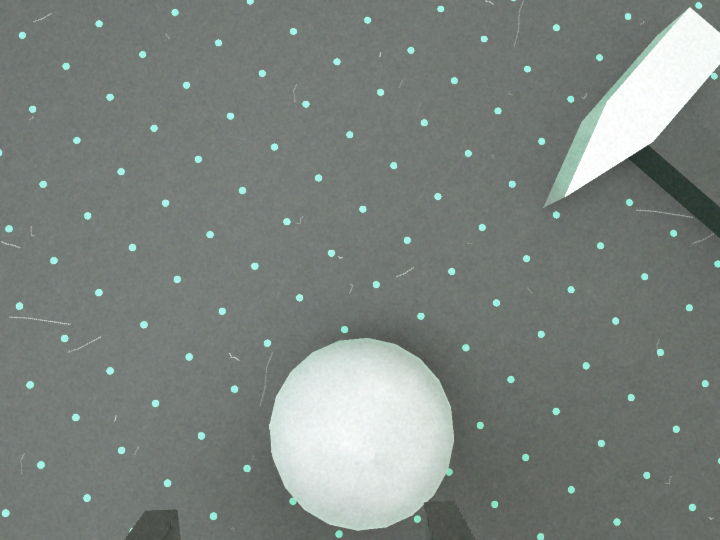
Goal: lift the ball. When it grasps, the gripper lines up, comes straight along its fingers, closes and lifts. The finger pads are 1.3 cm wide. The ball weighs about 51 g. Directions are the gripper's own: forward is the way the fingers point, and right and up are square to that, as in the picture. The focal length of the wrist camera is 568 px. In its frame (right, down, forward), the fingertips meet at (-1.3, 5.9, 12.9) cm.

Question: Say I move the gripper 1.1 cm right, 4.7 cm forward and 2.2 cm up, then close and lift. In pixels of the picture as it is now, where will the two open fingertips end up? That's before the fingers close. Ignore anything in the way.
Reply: (252, 354) and (438, 350)

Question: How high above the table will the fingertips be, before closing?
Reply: 3.2 cm

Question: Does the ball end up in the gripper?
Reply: No
